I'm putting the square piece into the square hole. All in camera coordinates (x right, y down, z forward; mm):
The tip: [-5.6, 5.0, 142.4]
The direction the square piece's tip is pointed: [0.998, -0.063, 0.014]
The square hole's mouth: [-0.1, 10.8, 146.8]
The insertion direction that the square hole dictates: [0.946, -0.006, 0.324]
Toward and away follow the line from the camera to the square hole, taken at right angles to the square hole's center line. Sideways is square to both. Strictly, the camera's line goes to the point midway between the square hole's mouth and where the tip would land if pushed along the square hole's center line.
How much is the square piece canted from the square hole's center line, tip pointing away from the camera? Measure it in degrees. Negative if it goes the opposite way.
-18
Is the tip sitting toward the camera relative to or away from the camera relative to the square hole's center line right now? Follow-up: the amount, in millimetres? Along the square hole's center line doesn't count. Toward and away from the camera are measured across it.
2.7 mm toward
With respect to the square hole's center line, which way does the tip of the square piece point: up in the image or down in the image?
Up
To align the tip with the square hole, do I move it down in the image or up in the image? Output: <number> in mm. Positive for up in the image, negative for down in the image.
-5.6
